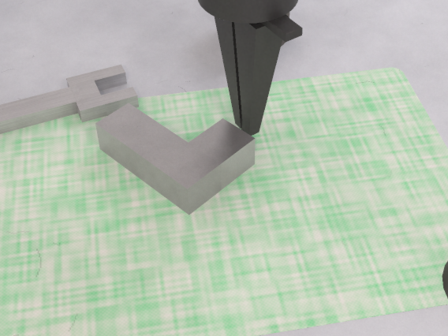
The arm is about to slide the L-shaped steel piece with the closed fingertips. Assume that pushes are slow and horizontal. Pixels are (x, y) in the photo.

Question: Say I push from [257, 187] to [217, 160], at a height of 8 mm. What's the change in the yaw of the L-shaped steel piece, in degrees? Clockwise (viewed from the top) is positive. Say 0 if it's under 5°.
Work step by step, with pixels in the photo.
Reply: In the photo, it goes mostly left.
The center of mass is at [174, 155]. Projected to the push's height, it's at [175, 159].
The push's line passes above the center of mass.
Pushing left, above the center of mass, turns it counterclockwise.
Answer: -13
